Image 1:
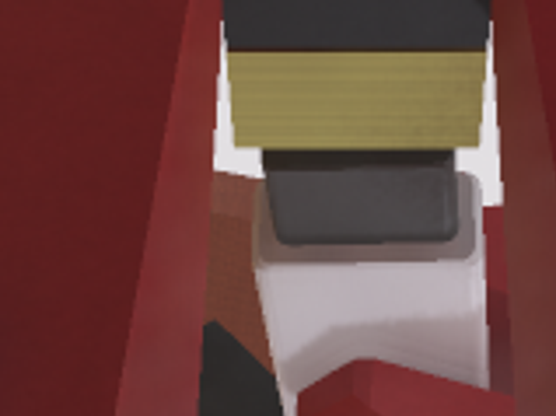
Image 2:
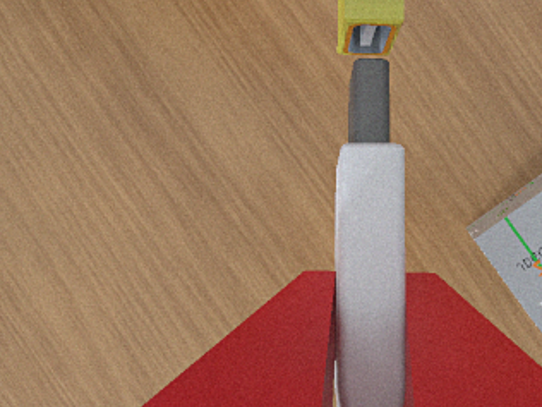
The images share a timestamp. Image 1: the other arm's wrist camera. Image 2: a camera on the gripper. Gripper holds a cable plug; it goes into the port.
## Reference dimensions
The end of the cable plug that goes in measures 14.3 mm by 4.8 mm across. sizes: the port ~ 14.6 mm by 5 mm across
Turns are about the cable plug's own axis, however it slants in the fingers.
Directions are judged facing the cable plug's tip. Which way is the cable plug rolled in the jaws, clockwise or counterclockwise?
counterclockwise

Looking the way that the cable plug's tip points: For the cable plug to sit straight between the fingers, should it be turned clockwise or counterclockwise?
counterclockwise

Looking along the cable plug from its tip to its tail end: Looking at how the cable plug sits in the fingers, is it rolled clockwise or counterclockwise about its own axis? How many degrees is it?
counterclockwise, 4 degrees
